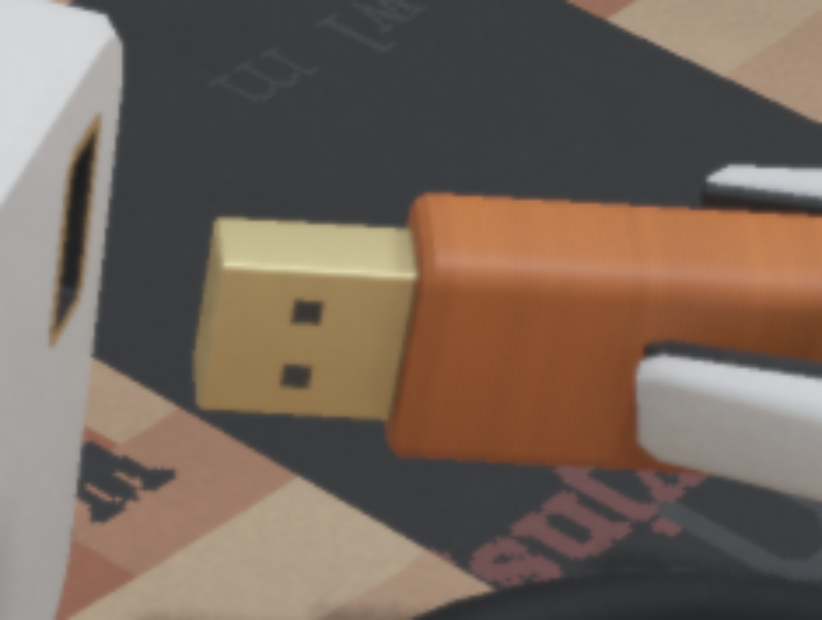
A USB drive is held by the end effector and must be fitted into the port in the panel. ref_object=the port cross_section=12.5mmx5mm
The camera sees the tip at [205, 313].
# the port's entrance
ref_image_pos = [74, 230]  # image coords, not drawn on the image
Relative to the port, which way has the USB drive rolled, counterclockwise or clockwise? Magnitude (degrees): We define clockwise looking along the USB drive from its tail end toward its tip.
8° counterclockwise

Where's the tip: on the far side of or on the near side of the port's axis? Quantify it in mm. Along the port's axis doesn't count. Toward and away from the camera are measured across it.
3 mm to the far side

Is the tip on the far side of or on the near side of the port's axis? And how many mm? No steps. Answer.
3 mm to the far side

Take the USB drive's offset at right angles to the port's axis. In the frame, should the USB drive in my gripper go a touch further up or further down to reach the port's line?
up

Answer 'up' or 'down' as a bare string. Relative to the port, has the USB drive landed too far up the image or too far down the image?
down

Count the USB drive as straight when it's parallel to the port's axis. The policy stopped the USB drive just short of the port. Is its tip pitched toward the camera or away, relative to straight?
Its tip is pitched toward the camera.

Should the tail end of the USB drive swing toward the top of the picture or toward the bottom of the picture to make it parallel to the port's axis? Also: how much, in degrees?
11° down

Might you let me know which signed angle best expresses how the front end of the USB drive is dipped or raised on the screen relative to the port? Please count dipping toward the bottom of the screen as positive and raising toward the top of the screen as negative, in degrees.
+11°

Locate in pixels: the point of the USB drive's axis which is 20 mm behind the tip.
[532, 333]

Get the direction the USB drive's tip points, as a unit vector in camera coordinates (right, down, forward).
[-1.00, -0.06, 0.00]

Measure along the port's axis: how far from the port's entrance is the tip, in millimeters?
9 mm

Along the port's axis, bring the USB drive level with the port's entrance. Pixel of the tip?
[72, 278]

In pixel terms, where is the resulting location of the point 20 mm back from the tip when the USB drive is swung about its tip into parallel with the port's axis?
[526, 399]
